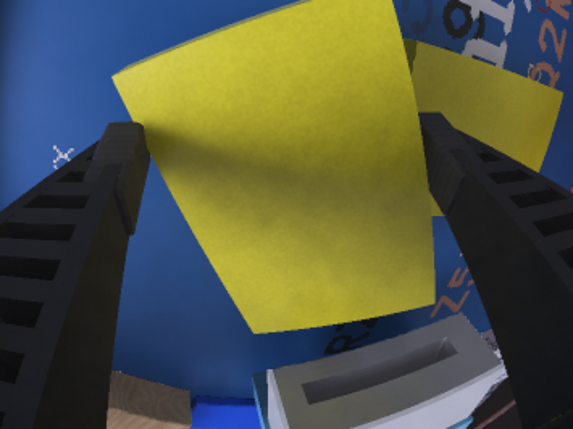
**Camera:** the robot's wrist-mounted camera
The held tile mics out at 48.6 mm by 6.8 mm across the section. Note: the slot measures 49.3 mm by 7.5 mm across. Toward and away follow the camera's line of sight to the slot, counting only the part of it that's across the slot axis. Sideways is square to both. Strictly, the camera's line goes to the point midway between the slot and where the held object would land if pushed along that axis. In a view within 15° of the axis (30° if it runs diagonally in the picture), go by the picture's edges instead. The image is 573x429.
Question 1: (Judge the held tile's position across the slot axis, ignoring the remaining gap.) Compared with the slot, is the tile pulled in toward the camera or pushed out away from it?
Pushed out
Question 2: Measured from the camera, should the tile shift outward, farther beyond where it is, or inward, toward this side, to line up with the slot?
Inward
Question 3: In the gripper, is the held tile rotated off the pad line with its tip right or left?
right
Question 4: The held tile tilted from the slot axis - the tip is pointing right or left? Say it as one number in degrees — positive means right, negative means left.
14
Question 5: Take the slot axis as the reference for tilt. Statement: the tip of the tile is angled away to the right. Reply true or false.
true
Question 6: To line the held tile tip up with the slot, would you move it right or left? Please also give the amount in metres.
right, 0.016 m
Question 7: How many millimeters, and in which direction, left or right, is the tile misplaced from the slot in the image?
16 mm, left
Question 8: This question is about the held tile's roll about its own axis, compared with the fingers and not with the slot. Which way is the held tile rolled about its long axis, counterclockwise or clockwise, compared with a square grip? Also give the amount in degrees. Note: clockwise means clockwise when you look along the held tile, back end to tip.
clockwise, 13°
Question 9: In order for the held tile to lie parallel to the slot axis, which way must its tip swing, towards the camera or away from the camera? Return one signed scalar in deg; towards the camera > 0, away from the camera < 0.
10
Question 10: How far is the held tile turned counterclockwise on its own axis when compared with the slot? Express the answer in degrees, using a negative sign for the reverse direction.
-20
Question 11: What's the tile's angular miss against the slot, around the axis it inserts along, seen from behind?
20 degrees clockwise
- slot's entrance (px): [385, 371]
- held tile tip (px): [342, 313]
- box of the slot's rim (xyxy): [301, 337, 458, 405]
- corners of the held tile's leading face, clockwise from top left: [257, 315], [429, 284], [435, 304], [254, 334]
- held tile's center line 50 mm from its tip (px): [288, 154]
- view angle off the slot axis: 35°
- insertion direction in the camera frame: [0.07, 0.93, 0.37]
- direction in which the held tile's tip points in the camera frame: [0.37, 0.85, 0.38]
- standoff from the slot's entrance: 0.020 m
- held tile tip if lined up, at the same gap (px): [401, 328]
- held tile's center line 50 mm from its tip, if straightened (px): [362, 133]
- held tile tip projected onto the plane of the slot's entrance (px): [334, 356]
